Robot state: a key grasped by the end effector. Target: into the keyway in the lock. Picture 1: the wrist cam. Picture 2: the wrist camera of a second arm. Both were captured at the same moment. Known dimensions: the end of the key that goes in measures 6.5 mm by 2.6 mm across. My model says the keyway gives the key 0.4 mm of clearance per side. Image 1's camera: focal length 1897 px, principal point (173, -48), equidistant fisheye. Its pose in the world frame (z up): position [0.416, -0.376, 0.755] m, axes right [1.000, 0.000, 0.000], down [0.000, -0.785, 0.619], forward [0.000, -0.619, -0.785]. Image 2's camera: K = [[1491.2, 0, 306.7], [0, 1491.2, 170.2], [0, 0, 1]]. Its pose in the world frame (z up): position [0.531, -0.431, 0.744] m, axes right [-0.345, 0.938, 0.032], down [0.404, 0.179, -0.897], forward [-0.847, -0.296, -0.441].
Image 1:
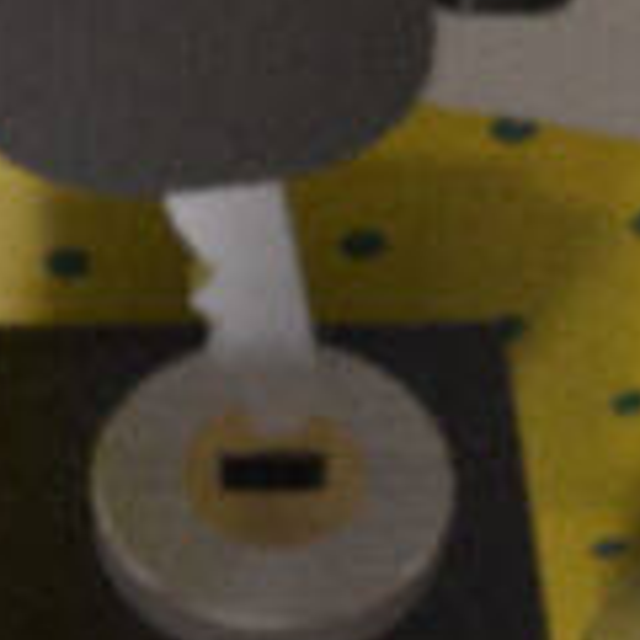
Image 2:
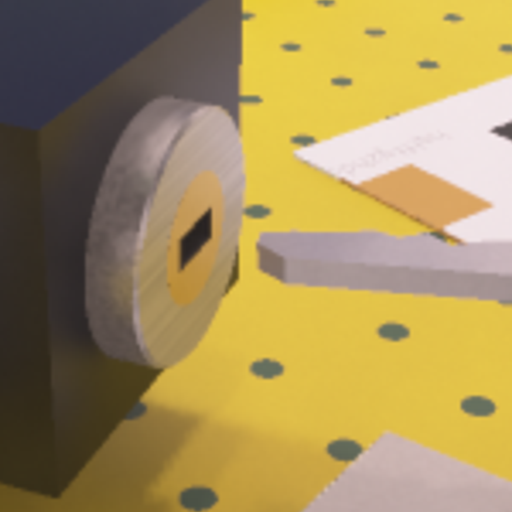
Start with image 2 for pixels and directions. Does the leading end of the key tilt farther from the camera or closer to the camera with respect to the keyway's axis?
closer
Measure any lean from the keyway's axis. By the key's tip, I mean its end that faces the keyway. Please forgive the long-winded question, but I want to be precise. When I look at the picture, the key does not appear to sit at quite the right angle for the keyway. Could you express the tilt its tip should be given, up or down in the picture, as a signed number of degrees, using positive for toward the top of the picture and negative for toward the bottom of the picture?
+7°
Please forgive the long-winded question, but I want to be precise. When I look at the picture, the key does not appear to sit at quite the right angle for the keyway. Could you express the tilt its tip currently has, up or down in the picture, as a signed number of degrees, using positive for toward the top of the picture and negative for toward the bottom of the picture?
-7°
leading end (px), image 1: (277, 417)
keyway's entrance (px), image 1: (273, 472)
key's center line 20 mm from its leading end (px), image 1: (230, 218)
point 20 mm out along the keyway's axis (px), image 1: (286, 274)
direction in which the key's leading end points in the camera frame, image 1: [0.17, 0.74, 0.64]
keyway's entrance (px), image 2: (195, 238)
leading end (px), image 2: (259, 250)
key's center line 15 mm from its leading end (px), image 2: (427, 263)
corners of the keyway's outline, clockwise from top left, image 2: (211, 204), (211, 236), (179, 272), (178, 239)
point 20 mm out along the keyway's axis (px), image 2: (408, 282)
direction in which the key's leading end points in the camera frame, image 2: [-0.98, -0.07, 0.17]
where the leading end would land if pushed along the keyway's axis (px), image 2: (195, 237)
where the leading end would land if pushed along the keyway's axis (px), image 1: (273, 473)
